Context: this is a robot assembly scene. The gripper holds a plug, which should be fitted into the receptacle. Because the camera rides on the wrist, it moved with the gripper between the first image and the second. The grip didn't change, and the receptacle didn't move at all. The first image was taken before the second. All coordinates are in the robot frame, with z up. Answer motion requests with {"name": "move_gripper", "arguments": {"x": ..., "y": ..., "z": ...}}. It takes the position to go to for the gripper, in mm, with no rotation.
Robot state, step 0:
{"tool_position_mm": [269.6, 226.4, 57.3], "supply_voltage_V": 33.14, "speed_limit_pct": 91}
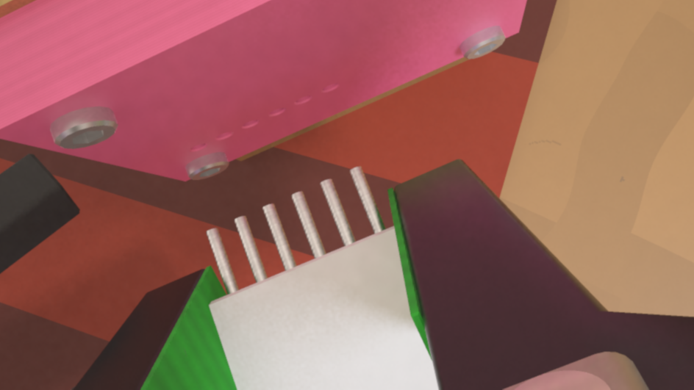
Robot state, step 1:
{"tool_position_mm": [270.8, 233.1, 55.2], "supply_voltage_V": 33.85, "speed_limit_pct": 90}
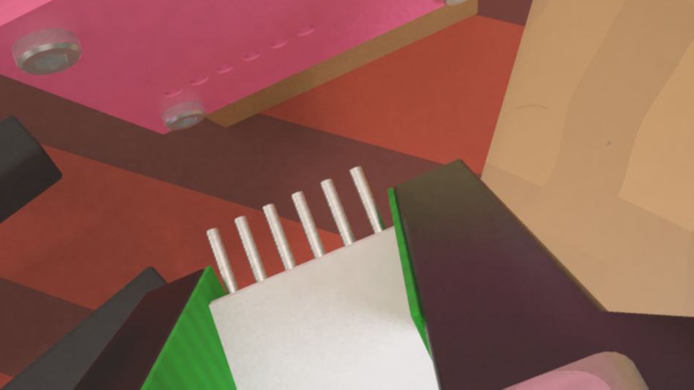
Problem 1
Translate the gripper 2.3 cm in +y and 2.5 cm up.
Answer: {"name": "move_gripper", "arguments": {"x": 270.8, "y": 256.1, "z": 80.2}}
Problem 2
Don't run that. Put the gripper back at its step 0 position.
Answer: {"name": "move_gripper", "arguments": {"x": 269.6, "y": 226.4, "z": 57.3}}
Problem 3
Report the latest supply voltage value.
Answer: 33.85 V
